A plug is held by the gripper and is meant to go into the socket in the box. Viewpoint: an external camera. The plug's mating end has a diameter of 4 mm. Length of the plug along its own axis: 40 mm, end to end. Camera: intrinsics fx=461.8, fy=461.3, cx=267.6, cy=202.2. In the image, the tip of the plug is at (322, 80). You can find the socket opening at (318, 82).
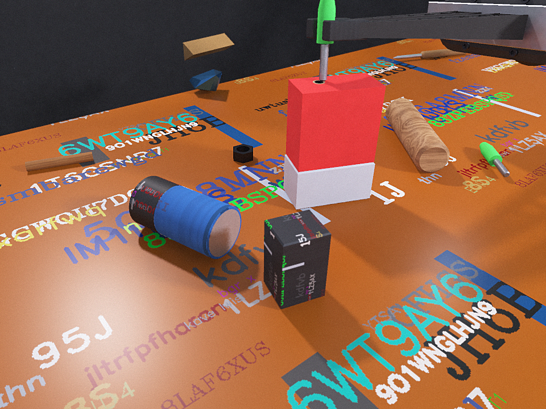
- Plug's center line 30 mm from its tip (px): (326, 16)
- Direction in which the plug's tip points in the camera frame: [-0.01, 0.91, 0.42]
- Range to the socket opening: 24.0 cm
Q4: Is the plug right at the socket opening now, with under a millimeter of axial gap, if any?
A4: Yes
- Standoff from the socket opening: 0.4 mm
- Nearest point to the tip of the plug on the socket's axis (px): (318, 81)
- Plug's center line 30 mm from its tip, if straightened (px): (327, 17)
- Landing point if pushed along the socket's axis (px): (322, 81)
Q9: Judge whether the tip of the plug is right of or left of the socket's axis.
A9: Right
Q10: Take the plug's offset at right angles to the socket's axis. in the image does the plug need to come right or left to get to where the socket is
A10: left
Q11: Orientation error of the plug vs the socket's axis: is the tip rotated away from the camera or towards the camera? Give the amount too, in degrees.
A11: Towards, 8.5°
